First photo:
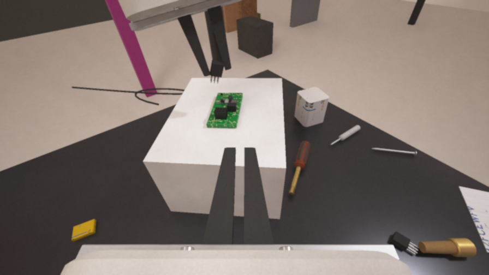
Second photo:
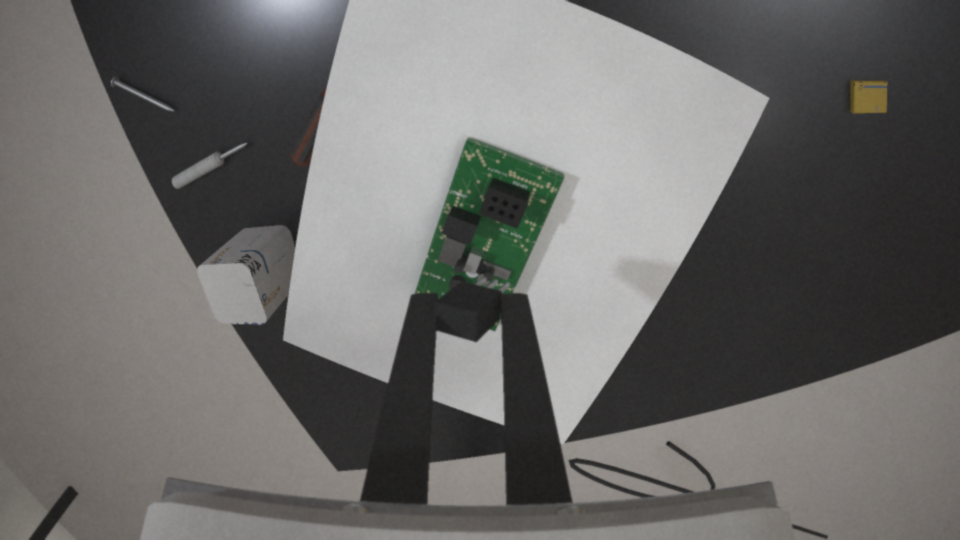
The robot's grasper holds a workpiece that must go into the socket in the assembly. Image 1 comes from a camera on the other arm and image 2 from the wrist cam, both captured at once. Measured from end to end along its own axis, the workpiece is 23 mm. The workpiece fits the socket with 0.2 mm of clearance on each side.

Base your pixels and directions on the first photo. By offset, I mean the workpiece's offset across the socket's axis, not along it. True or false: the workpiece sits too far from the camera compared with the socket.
True
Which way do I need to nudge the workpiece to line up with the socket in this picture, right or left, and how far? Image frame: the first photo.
Right, 2.0 mm
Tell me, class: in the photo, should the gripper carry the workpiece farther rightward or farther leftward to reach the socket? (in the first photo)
It should carry it farther rightward.
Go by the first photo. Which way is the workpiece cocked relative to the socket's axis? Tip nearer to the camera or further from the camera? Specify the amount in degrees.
further, 6°
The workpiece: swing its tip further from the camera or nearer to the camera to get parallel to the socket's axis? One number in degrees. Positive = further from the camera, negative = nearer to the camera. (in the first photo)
-6
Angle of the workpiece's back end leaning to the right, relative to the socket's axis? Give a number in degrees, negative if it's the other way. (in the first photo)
18
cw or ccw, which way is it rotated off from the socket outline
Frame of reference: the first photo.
ccw
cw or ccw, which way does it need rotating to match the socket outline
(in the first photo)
cw
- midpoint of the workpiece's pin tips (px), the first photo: [214, 81]
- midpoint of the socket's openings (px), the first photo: [220, 109]
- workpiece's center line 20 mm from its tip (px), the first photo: [217, 65]
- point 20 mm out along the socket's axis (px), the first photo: [218, 94]
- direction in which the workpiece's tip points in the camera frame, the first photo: [-0.27, 0.68, 0.69]
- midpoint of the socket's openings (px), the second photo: [503, 208]
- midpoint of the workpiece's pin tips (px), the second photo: [495, 287]
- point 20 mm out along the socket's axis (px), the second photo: [495, 235]
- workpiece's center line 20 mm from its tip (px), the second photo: [461, 317]
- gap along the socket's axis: 29.4 mm
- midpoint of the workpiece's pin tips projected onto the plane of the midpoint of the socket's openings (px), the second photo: [506, 241]
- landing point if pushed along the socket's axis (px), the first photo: [217, 104]
